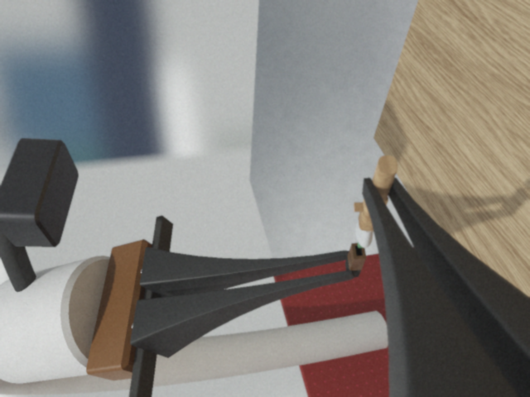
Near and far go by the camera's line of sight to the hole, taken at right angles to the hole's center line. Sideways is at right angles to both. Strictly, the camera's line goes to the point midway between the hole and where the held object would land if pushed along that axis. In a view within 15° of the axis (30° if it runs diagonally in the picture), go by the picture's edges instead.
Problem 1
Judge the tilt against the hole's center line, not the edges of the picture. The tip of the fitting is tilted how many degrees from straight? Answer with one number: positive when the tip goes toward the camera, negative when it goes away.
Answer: -6°
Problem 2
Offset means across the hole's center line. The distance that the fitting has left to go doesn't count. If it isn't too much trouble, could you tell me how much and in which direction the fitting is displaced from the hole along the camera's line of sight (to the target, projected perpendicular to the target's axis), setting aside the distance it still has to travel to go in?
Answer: 1.9 mm away from the camera
